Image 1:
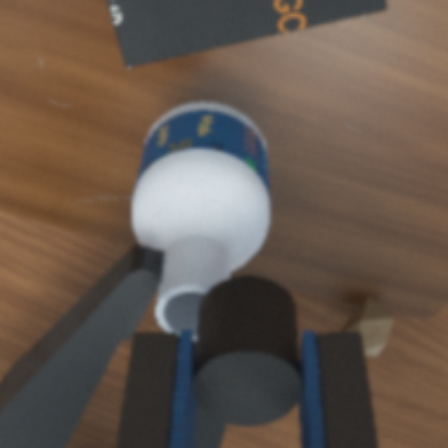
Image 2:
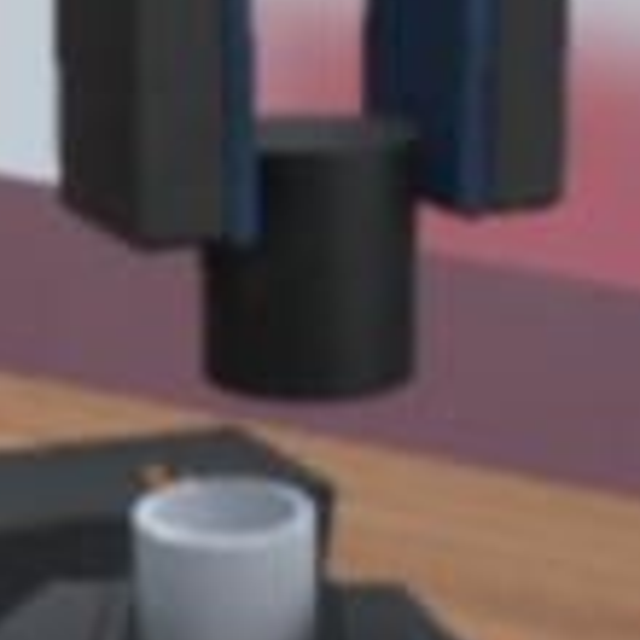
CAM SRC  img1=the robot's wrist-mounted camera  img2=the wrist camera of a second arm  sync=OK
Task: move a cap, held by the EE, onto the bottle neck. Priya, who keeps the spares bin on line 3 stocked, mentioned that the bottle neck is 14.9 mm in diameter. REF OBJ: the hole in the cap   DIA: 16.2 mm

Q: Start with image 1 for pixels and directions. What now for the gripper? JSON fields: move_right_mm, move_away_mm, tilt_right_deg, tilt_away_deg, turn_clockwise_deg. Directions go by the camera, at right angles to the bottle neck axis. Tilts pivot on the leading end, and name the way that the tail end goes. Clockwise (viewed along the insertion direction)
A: {"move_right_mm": -11.0, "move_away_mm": 8.1, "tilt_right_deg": 0, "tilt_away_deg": 0, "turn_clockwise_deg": 0}
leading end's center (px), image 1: (247, 312)
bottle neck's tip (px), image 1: (192, 314)
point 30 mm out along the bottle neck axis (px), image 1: (183, 420)
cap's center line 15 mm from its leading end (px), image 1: (247, 365)
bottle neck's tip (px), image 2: (225, 508)
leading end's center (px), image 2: (308, 372)
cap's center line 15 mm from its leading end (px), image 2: (308, 205)
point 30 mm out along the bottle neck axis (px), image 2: (220, 153)
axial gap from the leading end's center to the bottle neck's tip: 8.2 mm
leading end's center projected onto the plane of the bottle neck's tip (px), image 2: (309, 461)
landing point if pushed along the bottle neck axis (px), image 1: (247, 286)
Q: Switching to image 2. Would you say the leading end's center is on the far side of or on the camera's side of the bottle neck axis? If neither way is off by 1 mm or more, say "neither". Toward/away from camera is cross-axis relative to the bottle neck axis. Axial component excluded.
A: far side
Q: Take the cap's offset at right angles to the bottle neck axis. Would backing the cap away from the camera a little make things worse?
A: Yes
